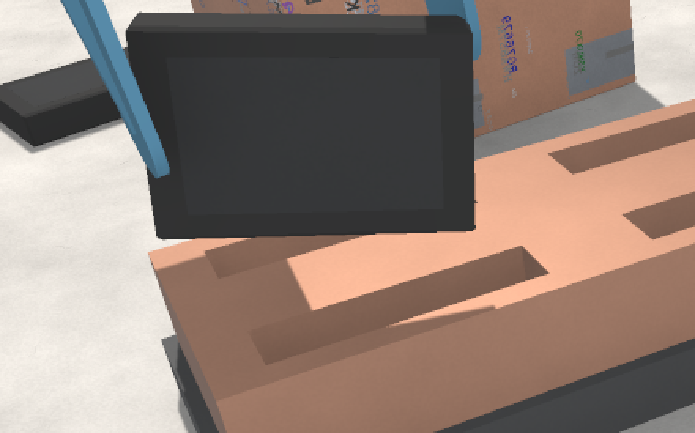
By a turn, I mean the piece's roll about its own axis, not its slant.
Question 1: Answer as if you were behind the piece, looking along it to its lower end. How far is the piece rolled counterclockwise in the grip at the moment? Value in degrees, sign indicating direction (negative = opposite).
-21.3
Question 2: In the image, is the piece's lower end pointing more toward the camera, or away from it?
away
